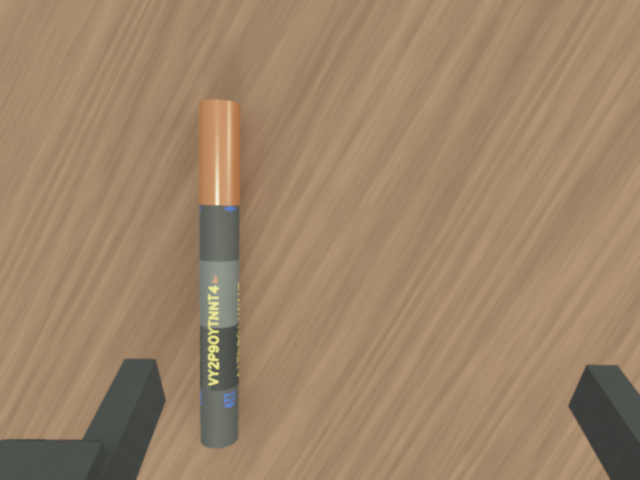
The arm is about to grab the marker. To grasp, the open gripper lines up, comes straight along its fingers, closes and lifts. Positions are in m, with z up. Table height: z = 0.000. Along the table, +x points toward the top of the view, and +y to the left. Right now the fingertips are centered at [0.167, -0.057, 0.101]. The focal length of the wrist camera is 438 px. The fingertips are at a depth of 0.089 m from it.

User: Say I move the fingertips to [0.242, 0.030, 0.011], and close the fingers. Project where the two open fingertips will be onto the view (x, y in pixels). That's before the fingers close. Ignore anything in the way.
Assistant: [18, 95] and [229, 98]

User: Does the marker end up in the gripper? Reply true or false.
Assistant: false

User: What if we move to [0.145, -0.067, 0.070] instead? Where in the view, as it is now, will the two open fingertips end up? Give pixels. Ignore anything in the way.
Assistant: [242, 405] and [539, 409]

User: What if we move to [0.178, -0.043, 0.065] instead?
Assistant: [156, 284] and [450, 288]

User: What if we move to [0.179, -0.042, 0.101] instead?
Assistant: [87, 316] and [501, 321]

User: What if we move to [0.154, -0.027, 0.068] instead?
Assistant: [99, 371] and [394, 375]

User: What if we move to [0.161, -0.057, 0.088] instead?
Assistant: [184, 376] and [540, 381]

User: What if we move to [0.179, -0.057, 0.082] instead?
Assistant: [189, 295] and [531, 300]
